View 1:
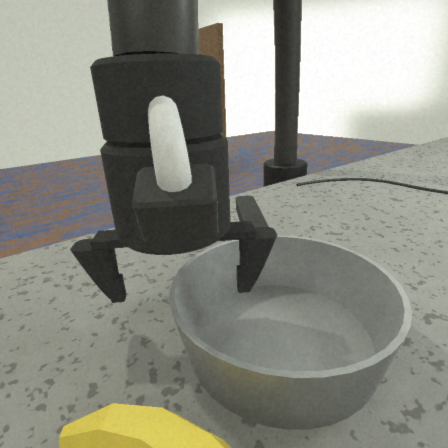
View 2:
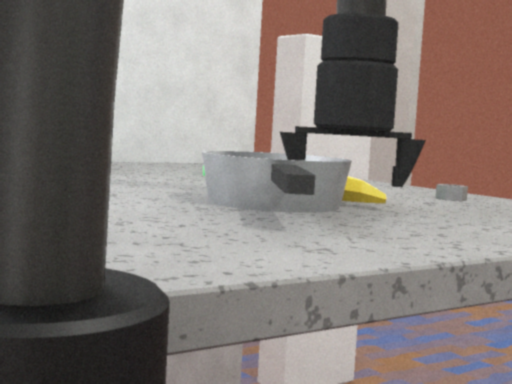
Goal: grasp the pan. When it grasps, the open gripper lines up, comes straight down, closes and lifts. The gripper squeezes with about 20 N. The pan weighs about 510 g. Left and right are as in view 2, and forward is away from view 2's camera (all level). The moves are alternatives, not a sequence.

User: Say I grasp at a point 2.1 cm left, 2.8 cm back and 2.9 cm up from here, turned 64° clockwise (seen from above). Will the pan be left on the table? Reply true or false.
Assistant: true

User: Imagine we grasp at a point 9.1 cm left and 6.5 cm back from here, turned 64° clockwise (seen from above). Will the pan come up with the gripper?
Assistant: No.

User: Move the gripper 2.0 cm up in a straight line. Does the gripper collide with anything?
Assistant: No
